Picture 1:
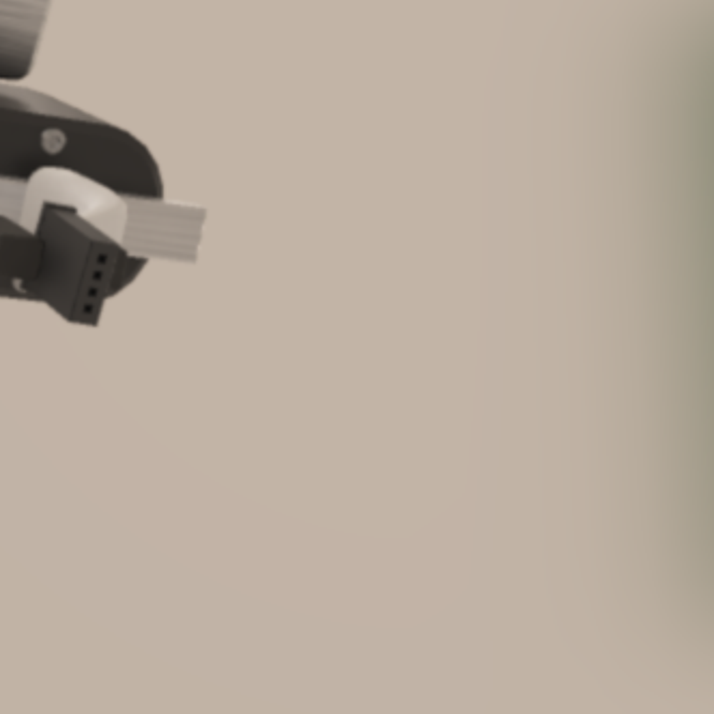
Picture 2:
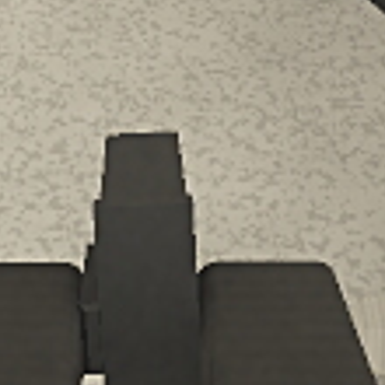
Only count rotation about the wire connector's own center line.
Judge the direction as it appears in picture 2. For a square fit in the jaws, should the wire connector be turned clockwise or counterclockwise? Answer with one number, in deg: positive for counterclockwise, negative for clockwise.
-3

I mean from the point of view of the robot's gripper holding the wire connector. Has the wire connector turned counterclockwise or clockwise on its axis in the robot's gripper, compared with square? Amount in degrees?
3° counterclockwise
